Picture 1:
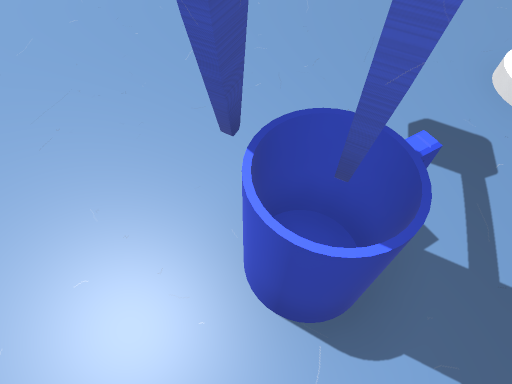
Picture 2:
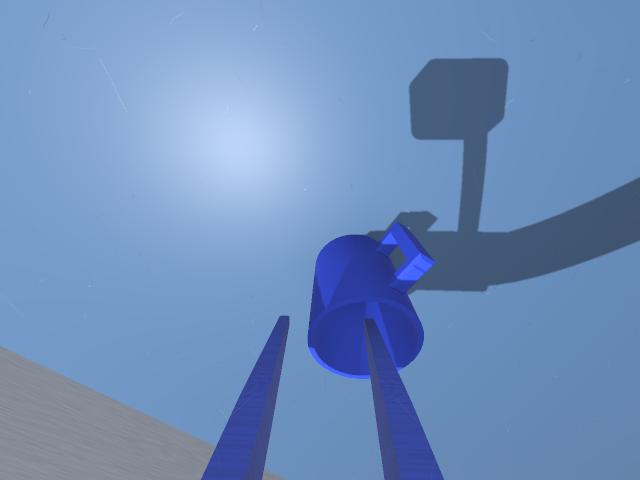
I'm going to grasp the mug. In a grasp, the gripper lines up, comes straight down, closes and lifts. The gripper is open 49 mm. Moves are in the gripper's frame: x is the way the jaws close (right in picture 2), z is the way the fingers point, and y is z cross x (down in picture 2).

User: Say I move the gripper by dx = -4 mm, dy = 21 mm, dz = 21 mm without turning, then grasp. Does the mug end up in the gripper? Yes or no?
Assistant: Yes
